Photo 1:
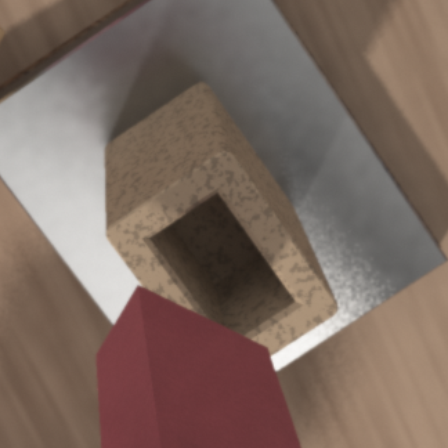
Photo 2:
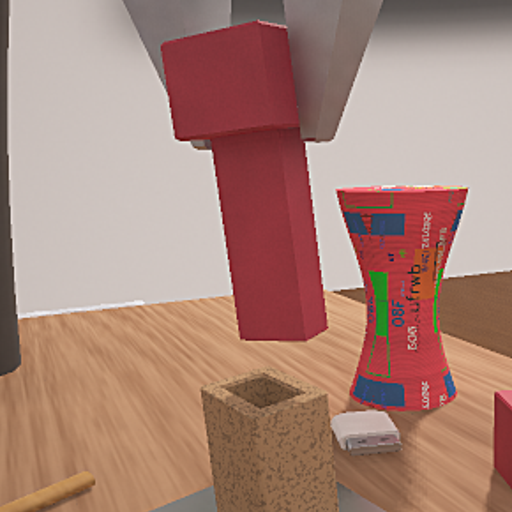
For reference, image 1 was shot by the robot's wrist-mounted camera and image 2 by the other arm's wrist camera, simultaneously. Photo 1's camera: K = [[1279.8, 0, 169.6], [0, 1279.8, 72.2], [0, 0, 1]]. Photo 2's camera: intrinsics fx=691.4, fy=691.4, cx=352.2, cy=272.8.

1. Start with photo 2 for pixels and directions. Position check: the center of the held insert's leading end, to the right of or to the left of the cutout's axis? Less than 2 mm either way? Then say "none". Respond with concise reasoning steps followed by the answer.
Tip at [284, 335], cutout at [261, 389]
Gap along the axis ≈ 15.4 mm
Pushed straight in, it lands at [289, 378]
Its miss has a component of 28.1 px right
Scale that way ≈ 3.01 px/mm
Offset = 28.1 / 3.01 = 9.3 mm
=> Right
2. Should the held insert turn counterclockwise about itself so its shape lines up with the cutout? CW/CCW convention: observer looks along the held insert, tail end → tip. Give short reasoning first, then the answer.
Across its tip, its midline runs from [253, 334] to [316, 335]
Matched to the cutout, that would run from [265, 330] to [304, 340]
So it's rolled about 26° counterclockwise
=> No
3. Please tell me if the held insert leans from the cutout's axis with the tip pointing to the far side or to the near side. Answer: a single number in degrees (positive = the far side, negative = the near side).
-2
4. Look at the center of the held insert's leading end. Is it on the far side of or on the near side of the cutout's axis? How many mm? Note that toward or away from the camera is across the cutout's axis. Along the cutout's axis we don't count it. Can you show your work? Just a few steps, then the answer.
Photo 2: tip at [284, 335], cutout at [261, 389]
Photo 1: tip at [182, 350], cutout at [223, 272]
Let g be the gap along the axis, d the offset away from photo 2's camera, and s the offset to the right in photo 2
s ≈ 9.4 mm
In photo 2 it looks 16.9 mm out along the axis: 0.93 g + 0.36 d - 0.01 s = 16.9
In photo 1 it looks 11.2 mm out along the axis: 0.38 g + 0.91 d - 0.13 s = 11.2
Solving: g = 15.5 mm, d = 7.2 mm
=> 7.2 mm to the far side
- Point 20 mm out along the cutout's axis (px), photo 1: [235, 317]
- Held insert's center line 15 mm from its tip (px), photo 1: [190, 393]
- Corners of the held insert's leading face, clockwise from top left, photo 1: [138, 286], [263, 347], [223, 411], [99, 352]
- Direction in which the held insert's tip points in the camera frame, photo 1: [-0.08, -0.26, 0.96]
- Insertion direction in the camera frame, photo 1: [-0.05, -0.23, 0.97]
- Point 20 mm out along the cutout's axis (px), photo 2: [255, 331]
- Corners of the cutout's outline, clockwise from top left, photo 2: [223, 386], [262, 373], [302, 392], [261, 407]
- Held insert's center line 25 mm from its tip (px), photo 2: [274, 262]
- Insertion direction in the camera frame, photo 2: [0.08, 0.97, 0.21]
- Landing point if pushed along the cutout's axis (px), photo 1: [176, 313]
